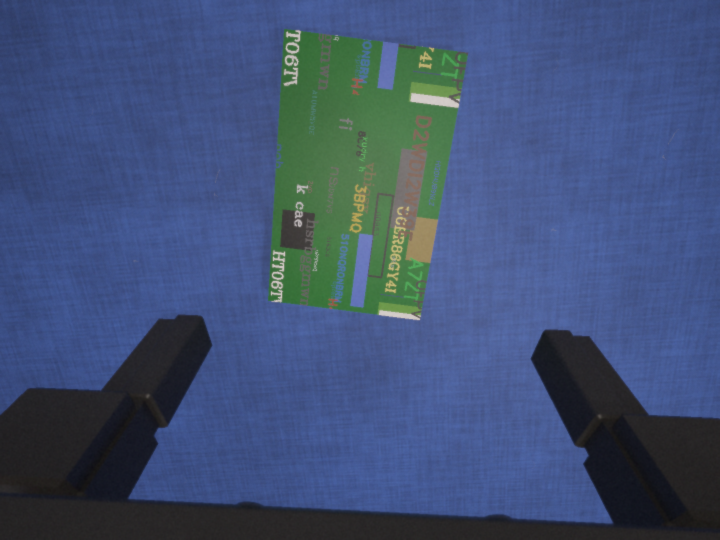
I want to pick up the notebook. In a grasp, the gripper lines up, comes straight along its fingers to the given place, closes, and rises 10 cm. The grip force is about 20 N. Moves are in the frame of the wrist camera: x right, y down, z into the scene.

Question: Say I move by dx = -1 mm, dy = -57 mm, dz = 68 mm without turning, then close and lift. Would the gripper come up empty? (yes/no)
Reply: yes

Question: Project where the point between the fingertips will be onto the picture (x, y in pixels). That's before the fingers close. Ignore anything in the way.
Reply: (365, 198)

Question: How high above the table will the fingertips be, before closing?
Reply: 16 mm

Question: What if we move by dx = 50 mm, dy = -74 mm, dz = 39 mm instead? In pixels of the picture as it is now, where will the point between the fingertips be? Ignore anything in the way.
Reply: (485, 142)

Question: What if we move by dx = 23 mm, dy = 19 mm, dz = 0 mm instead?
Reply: (447, 402)

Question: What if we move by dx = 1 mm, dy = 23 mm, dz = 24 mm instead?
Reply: (371, 386)

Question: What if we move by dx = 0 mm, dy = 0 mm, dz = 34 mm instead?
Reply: (367, 319)
